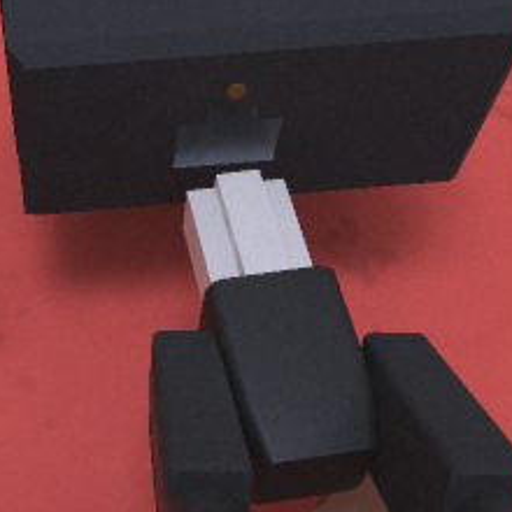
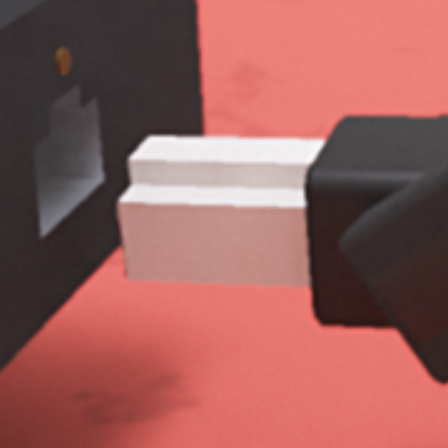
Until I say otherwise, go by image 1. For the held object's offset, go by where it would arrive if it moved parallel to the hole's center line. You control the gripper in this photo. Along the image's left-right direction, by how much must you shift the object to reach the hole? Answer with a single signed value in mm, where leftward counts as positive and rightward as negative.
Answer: -0.9 mm
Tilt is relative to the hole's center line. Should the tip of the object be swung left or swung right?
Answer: It should be swung right.
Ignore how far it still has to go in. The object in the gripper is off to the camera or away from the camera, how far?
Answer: Away from the camera, 3.4 mm.
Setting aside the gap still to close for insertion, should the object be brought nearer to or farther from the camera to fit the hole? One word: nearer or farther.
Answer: nearer
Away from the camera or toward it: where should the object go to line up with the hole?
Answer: Toward it
